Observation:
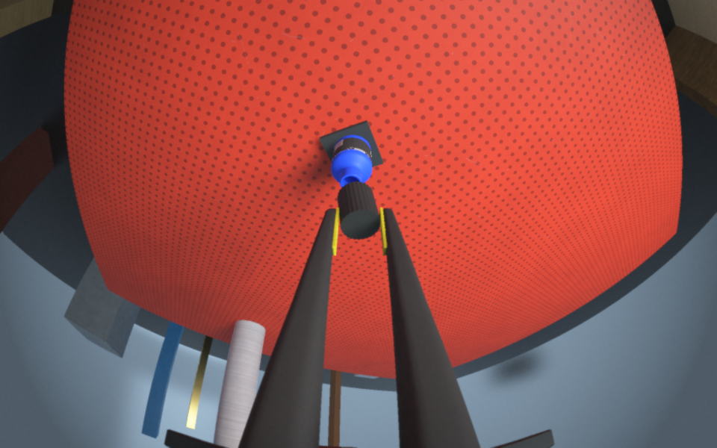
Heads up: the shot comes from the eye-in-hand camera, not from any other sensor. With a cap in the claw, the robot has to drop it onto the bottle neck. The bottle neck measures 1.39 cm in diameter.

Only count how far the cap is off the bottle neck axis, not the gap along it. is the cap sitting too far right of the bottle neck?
yes

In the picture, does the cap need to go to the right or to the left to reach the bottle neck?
It needs to go to the left.

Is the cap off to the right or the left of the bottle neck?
It's off to the right.

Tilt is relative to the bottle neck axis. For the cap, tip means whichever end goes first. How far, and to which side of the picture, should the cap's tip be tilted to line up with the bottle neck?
7° to the right

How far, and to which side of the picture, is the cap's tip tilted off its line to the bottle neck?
7° to the left

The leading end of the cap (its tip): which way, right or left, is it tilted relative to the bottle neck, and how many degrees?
Left, 7°

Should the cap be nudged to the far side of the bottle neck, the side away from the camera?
Yes

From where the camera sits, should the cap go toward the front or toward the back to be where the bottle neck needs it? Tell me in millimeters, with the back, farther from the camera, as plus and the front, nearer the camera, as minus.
+5 mm

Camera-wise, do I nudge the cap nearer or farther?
farther
